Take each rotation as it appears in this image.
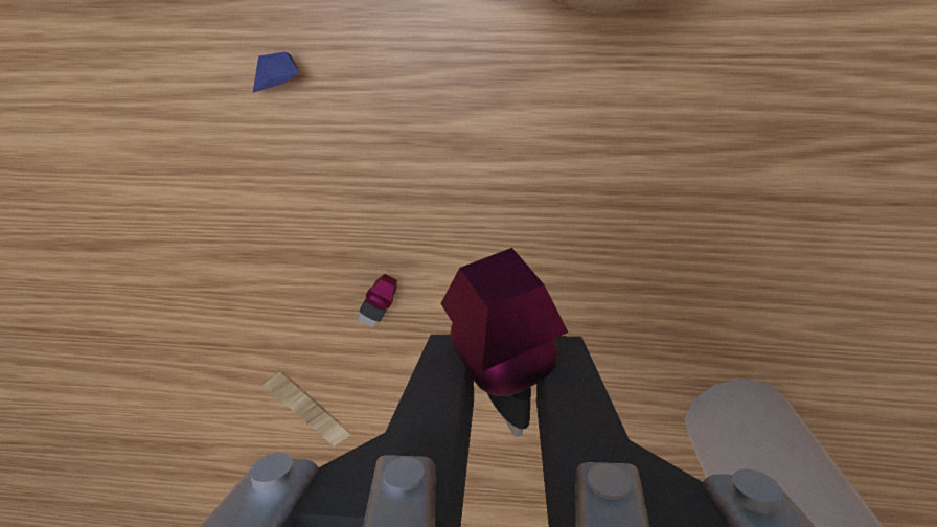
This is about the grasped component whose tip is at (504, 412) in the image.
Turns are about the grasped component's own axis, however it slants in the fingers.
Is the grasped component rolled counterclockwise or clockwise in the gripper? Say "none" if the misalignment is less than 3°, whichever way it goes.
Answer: Counterclockwise
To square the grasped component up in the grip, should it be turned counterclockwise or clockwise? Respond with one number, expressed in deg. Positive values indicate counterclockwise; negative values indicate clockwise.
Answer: -29.3
